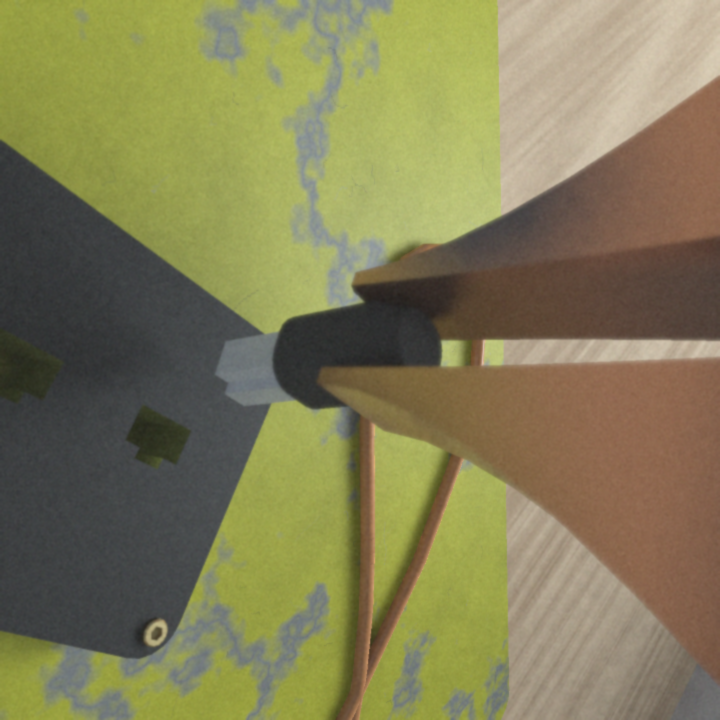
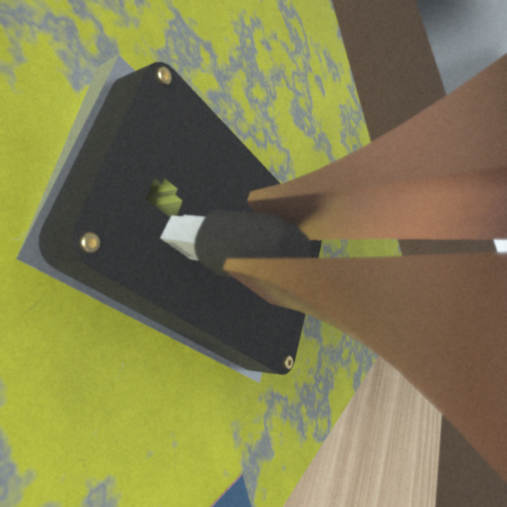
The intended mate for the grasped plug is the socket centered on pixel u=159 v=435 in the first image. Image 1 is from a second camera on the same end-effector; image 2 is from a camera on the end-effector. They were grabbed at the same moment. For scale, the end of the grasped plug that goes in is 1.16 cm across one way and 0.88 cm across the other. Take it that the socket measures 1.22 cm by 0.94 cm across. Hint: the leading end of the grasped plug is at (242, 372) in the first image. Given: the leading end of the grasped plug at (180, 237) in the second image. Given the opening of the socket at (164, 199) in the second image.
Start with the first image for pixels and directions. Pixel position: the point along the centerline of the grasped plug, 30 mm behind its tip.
(376, 353)
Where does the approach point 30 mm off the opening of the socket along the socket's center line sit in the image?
(264, 456)
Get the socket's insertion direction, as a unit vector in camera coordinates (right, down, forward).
[-0.75, -0.04, 0.66]
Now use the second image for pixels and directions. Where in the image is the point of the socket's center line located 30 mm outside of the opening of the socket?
(243, 186)
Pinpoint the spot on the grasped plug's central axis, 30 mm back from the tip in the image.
(264, 248)
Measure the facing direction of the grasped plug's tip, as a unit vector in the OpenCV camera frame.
[-0.72, -0.10, 0.68]
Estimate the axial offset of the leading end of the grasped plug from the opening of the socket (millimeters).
14.3 mm
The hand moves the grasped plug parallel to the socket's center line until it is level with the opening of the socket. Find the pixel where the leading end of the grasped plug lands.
(145, 241)
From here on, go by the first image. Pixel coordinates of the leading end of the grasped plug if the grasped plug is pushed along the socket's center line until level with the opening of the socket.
(195, 368)
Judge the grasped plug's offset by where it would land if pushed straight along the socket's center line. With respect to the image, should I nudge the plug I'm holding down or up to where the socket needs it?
down
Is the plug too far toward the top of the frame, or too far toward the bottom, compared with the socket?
Too far toward the top
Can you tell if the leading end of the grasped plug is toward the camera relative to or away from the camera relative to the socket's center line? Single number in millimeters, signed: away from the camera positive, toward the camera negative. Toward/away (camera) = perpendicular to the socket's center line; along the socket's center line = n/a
5.5
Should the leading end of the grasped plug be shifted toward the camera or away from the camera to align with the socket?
Toward
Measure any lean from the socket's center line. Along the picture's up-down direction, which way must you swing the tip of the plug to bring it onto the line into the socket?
Upward
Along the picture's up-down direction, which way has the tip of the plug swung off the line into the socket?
Downward
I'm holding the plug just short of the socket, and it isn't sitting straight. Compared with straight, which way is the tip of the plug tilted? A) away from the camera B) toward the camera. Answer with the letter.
B
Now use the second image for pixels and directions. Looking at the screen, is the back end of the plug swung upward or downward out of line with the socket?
downward
